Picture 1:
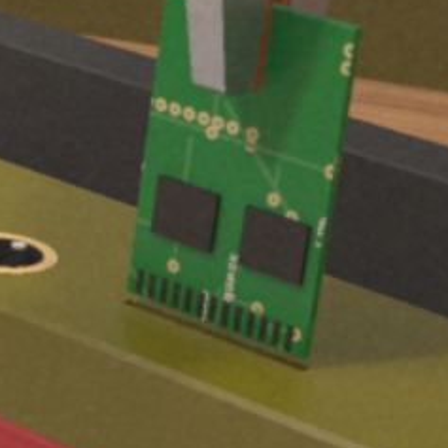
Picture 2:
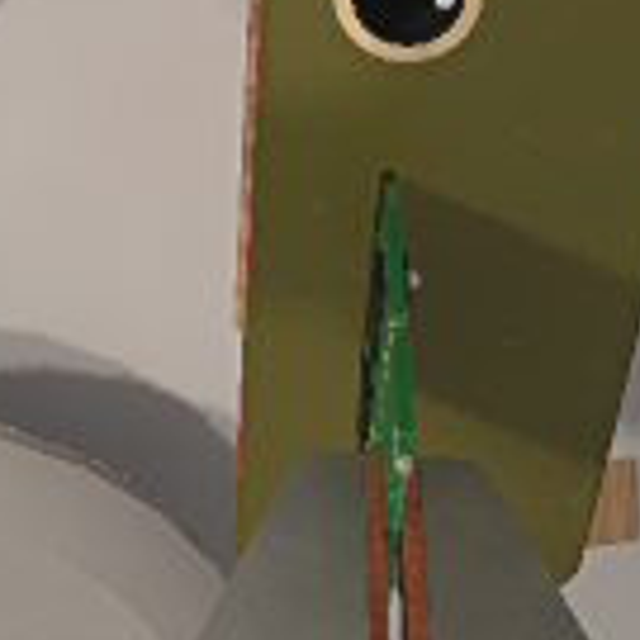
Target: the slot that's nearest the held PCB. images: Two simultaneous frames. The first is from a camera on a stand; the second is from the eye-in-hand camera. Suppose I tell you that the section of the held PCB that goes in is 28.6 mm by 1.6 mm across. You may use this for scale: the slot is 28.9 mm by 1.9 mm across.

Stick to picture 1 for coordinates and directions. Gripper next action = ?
It's lined up and straight, so guide it straight in.
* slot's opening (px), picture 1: (214, 334)
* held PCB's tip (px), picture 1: (215, 323)
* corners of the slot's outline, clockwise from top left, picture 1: (123, 302), (131, 299), (309, 367), (301, 371)
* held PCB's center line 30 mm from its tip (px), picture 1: (246, 110)
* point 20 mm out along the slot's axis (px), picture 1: (233, 193)
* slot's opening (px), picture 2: (378, 276)
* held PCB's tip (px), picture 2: (379, 284)
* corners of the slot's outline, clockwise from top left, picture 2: (381, 172), (398, 173), (375, 372), (360, 371)
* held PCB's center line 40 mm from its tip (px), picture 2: (389, 514)
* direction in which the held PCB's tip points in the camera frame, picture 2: [0.05, -0.63, 0.78]
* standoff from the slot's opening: 1.5 mm
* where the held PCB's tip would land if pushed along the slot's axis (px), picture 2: (378, 277)
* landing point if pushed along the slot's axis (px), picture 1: (214, 334)
